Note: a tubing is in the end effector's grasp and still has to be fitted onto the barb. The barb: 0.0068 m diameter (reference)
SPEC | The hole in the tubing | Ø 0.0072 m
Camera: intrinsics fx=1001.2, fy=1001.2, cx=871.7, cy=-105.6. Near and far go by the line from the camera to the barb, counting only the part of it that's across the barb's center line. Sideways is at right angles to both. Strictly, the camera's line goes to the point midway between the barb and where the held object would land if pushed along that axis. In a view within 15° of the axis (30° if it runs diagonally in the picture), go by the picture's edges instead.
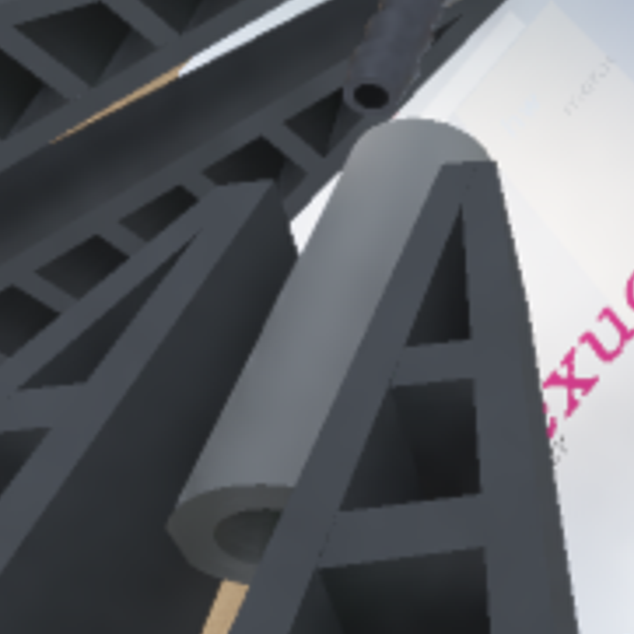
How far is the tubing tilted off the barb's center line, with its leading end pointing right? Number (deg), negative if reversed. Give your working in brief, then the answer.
Leading end at [424, 166]
20 mm back along its center line: [346, 360]
If it were straight, that would be at [357, 359]
The difference has a component of 9.9 px left
At about 13.95 px/mm, that's 9.9 / 13.95 = 0.7 mm
Its rear end leans asin(0.7 / 20) = 2° that way, so its leading end points right
Answer: +2
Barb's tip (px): [371, 96]
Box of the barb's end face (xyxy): [342, 76, 399, 116]
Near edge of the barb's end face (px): [378, 77]
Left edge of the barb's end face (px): [343, 88]
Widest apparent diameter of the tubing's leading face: 144 px
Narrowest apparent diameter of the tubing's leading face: 96 px
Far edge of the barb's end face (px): [364, 114]
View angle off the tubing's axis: 48°
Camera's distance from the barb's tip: 11.4 cm
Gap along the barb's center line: 9.3 mm
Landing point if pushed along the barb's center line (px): [448, 98]
